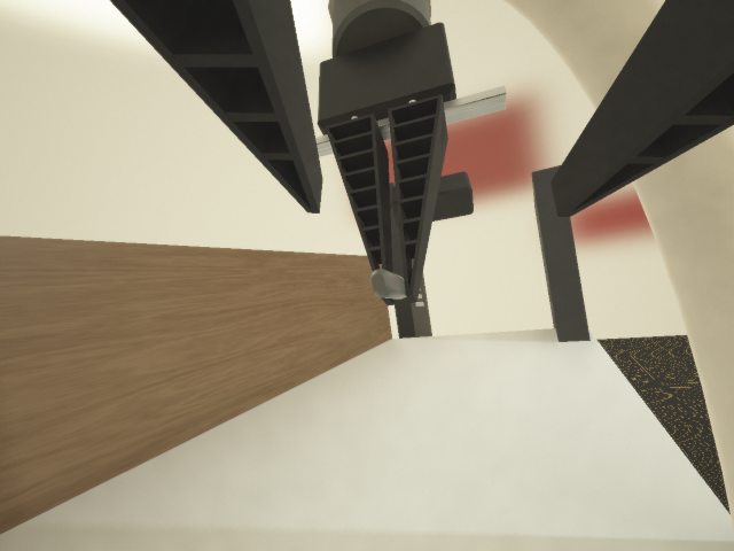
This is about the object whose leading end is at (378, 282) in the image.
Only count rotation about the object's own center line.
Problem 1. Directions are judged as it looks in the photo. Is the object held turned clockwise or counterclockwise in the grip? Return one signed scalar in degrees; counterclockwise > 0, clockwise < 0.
+6
